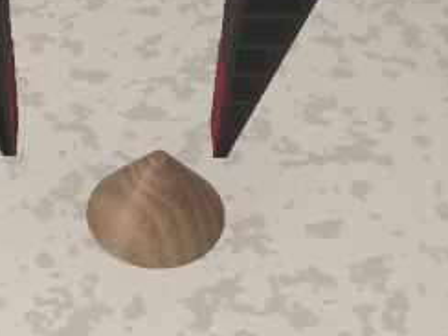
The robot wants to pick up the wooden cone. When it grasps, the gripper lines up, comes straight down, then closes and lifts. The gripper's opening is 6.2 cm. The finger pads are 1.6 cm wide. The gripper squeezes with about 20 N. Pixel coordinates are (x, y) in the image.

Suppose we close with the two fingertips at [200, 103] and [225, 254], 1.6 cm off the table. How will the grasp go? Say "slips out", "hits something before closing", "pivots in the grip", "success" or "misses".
slips out
